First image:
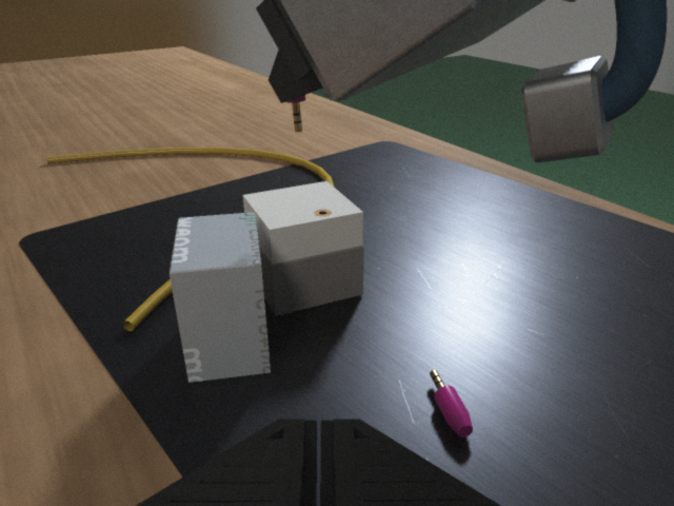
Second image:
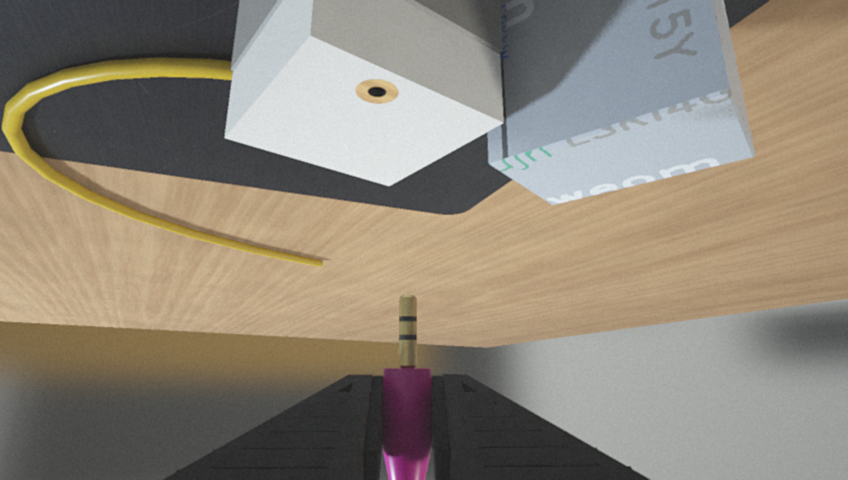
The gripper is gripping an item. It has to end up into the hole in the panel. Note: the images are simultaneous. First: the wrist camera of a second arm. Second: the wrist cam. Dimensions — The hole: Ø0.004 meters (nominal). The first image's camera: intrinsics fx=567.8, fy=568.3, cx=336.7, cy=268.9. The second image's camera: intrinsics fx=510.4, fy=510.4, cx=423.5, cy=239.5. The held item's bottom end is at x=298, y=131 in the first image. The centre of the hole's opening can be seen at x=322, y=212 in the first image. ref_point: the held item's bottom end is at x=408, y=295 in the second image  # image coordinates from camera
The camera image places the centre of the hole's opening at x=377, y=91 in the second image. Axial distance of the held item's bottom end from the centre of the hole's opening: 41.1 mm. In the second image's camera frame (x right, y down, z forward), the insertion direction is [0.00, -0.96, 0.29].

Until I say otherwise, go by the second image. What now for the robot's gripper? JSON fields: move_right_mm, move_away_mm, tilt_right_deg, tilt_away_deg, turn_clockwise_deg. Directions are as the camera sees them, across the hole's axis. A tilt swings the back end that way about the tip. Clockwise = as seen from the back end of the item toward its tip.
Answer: {"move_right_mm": -7.1, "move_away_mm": -7.4, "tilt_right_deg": 0, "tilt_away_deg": -4, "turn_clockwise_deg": 0}
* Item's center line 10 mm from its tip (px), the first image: x=296, y=109
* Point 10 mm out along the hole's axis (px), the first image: x=322, y=194
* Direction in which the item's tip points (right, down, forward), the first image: [0.07, 0.88, 0.46]
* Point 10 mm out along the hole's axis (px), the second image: x=375, y=135
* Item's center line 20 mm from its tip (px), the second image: x=407, y=400
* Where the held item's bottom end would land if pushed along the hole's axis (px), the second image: x=409, y=112
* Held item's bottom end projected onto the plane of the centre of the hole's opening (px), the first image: x=302, y=214
